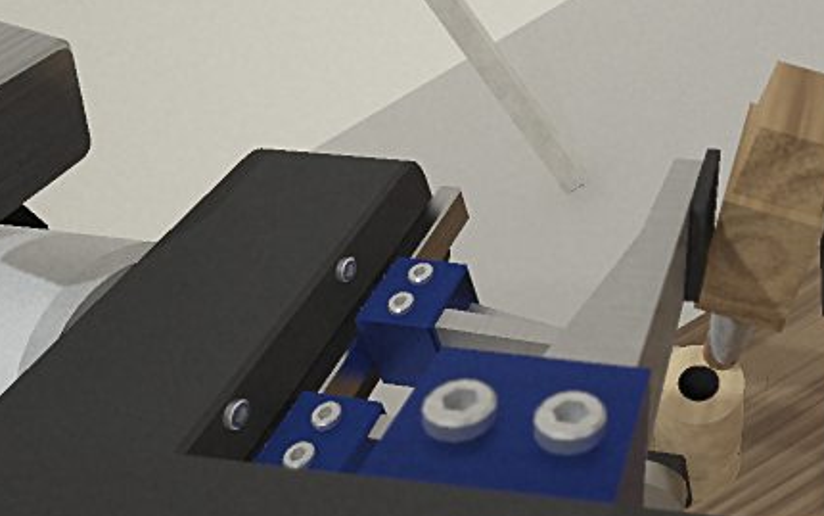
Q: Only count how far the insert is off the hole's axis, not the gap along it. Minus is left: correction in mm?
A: -3.7 mm

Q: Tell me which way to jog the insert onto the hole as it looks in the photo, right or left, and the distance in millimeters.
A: Left, 3.7 millimeters

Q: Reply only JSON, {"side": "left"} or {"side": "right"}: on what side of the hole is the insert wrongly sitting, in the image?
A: {"side": "right"}

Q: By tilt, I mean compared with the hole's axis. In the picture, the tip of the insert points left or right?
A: left

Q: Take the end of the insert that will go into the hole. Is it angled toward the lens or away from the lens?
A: Away from the lens

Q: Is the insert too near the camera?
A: No

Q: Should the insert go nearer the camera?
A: Yes
